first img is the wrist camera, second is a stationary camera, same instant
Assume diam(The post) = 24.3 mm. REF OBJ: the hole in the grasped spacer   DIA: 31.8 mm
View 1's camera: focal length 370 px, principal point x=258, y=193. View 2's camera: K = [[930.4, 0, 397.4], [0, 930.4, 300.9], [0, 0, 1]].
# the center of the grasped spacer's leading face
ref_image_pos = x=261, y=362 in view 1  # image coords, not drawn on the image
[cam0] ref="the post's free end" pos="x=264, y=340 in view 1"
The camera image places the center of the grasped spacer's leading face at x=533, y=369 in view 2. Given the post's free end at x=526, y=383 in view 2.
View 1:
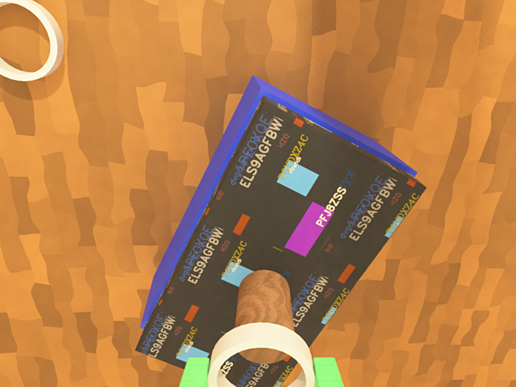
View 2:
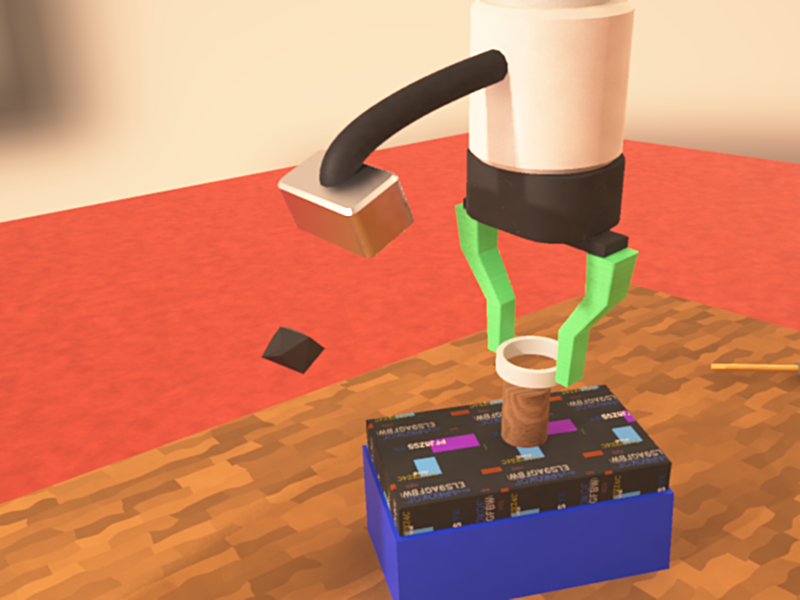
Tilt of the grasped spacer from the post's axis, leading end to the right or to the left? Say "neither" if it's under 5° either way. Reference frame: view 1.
neither

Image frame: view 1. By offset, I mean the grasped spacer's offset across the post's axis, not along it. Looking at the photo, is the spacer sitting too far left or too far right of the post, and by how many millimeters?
Too far left, 1.4 mm

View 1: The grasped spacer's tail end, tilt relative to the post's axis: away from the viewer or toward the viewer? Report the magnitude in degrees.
0°

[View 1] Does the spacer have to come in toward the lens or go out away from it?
in
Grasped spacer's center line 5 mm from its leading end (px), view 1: x=261, y=373
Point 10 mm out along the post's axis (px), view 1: x=265, y=360
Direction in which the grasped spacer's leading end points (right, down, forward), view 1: [0.01, -0.37, 0.93]
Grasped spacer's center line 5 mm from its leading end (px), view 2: x=533, y=360
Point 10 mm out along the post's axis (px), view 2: x=527, y=366
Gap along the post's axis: 8.2 mm
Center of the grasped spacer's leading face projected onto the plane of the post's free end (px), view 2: x=532, y=382
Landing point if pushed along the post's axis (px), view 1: x=261, y=346
